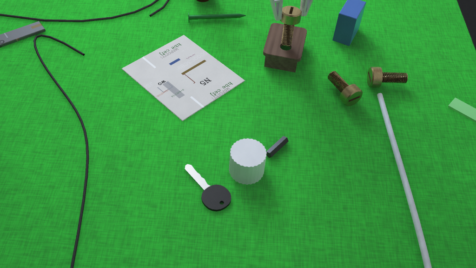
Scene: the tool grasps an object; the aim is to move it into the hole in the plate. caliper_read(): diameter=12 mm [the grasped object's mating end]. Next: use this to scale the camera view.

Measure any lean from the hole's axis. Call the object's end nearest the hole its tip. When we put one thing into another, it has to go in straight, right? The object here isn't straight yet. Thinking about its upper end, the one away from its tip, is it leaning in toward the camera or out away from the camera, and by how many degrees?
Out away from the camera, 7 degrees.

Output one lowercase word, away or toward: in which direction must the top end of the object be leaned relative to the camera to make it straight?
toward

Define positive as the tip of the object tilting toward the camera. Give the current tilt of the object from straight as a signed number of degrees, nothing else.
7
